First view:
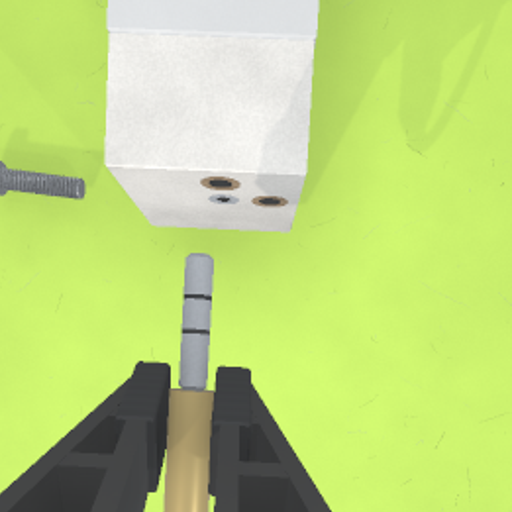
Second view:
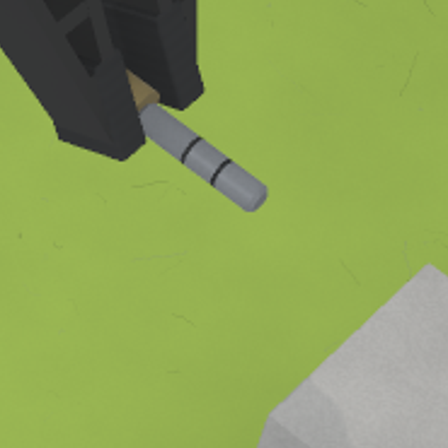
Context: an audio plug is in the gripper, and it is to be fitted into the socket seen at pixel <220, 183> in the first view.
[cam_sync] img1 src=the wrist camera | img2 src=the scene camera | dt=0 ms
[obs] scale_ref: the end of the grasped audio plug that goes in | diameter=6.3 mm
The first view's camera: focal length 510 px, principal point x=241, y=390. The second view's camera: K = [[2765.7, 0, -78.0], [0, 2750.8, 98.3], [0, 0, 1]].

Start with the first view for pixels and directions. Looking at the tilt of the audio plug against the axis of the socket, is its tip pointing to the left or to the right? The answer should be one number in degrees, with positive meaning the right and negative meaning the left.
0
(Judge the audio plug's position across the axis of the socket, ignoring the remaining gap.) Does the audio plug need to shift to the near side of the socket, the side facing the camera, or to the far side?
far
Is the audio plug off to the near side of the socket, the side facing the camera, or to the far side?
near
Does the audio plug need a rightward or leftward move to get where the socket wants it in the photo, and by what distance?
Rightward, 4.2 mm
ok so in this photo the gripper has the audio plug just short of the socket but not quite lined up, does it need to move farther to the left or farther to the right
farther to the right
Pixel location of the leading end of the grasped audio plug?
x=200, y=254
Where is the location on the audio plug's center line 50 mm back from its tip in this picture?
x=187, y=478
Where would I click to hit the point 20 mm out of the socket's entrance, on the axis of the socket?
x=217, y=256
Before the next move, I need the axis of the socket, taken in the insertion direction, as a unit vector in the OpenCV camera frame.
[0.05, -1.00, -0.06]
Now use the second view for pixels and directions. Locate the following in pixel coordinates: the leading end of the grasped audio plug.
x=260, y=202
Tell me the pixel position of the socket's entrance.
x=329, y=373
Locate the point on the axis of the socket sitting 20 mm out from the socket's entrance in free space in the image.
x=250, y=313
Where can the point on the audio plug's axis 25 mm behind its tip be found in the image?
x=161, y=127
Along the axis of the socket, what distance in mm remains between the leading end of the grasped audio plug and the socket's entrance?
25.6 mm
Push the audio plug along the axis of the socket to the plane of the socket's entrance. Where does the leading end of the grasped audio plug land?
x=366, y=280
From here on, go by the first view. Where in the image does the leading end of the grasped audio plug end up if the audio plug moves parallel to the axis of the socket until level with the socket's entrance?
x=205, y=135
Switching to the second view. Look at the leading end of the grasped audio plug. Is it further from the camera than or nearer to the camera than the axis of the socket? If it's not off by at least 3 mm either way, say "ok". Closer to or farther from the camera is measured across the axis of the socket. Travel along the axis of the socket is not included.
Nearer
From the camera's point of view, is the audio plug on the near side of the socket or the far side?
The near side.
